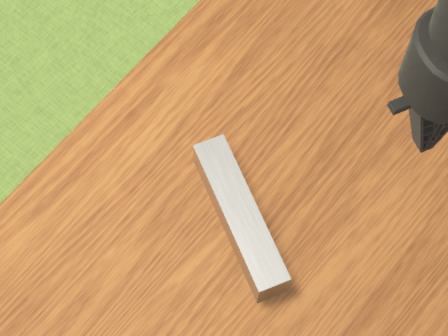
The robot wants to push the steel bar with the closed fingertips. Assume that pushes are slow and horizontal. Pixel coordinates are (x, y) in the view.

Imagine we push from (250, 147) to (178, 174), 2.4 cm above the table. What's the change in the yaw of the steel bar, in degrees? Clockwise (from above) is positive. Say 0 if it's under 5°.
-35

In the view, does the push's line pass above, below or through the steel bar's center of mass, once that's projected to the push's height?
Above it

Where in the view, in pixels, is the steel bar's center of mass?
(240, 217)

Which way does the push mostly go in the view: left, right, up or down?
left
